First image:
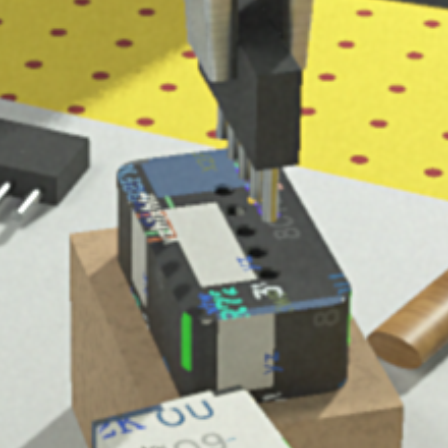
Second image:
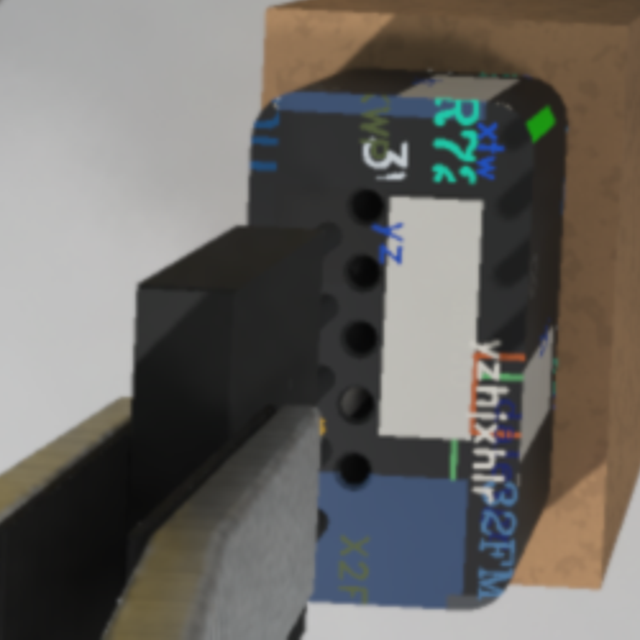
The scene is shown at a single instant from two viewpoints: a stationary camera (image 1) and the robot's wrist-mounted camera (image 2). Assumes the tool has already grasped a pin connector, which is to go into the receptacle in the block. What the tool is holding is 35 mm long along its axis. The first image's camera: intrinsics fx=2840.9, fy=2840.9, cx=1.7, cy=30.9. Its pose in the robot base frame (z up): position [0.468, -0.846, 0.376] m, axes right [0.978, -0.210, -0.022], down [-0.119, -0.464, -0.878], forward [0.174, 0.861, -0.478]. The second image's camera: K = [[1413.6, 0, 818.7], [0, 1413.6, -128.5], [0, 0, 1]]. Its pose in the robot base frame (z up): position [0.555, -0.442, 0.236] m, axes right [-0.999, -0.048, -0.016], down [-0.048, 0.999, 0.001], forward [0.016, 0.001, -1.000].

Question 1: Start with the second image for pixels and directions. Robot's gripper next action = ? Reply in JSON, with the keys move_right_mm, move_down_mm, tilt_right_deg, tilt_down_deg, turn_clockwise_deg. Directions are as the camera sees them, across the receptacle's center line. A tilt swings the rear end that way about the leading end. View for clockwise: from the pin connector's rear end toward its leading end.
{"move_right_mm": 0.0, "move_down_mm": -0.3, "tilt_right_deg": 0, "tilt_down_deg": 0, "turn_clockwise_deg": 0}

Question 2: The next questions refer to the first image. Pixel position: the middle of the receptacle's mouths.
[245, 230]

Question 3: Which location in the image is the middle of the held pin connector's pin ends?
[246, 176]

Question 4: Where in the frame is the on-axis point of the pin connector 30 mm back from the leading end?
[248, 44]

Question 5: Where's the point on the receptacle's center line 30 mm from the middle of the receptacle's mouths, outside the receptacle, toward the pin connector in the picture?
[248, 101]

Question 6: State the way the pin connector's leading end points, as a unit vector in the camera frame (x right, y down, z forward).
[0.02, 0.88, 0.48]

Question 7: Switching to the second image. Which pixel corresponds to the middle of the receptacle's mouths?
[360, 338]

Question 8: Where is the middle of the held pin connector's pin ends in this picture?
[321, 378]

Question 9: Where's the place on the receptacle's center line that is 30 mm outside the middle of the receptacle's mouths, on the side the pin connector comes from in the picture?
[257, 438]

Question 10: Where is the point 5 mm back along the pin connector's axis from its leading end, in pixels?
[304, 395]

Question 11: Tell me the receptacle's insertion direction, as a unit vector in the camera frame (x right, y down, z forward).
[0.02, 0.00, 1.00]

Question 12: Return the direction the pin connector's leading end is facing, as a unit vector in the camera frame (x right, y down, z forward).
[0.01, 0.00, 1.00]

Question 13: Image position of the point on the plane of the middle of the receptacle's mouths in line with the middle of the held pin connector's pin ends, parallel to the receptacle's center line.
[360, 341]

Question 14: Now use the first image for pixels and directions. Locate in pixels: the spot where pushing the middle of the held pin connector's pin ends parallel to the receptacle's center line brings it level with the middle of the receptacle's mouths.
[244, 229]
